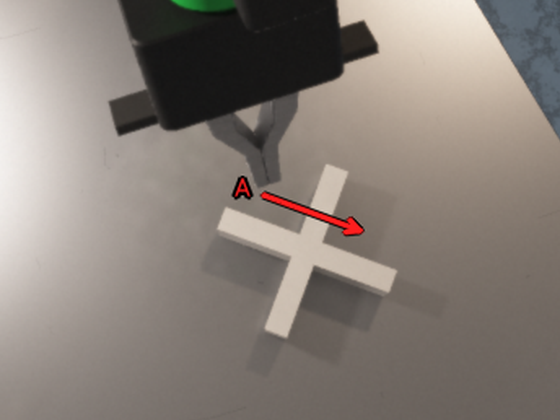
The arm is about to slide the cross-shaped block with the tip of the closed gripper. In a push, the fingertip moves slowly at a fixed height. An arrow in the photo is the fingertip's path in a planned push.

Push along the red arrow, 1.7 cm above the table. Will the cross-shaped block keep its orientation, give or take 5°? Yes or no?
No
